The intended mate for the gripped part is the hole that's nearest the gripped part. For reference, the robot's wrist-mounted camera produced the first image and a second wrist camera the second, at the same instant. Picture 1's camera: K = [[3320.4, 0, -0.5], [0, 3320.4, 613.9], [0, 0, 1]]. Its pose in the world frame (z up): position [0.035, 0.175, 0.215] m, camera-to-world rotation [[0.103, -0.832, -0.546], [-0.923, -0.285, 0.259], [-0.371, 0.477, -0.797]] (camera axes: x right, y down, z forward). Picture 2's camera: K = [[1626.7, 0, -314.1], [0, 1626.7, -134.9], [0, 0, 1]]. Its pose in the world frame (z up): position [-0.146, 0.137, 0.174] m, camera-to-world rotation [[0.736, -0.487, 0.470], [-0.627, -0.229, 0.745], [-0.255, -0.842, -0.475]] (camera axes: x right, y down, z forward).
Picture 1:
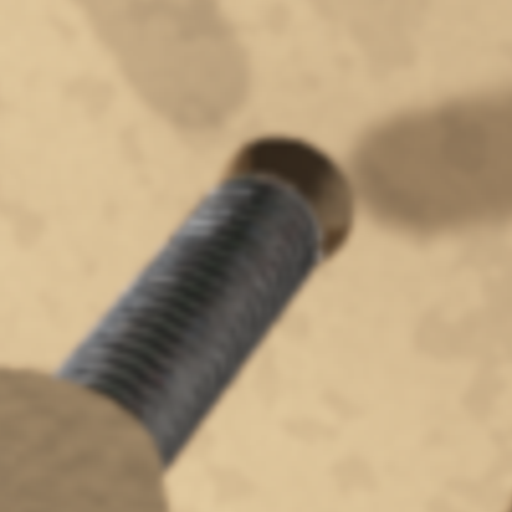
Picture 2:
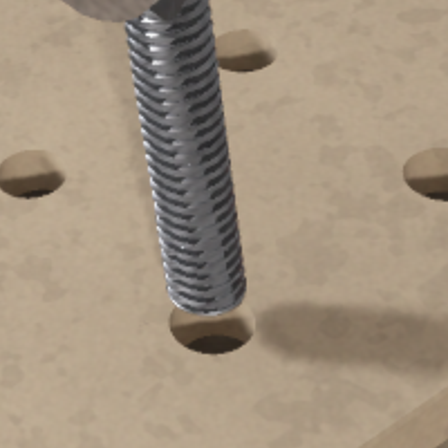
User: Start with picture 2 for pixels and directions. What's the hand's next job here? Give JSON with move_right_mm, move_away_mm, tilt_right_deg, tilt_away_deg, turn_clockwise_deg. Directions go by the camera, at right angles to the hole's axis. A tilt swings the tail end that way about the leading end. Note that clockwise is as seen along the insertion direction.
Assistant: {"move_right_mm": 0.0, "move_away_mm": 0.0, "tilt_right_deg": 0, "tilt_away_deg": 0, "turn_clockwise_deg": 0}
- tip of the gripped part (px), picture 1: [260, 233]
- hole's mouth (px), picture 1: [284, 203]
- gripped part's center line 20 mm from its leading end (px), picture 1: [145, 378]
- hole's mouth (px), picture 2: [211, 322]
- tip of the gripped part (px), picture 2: [206, 290]
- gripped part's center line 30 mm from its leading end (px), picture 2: [173, 59]
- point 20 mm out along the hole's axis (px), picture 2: [191, 177]
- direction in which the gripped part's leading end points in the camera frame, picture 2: [0.26, 0.84, 0.48]
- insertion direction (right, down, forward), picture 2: [0.26, 0.84, 0.47]
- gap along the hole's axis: 4.6 mm
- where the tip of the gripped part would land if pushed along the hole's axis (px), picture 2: [211, 322]
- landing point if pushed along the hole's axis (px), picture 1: [284, 203]
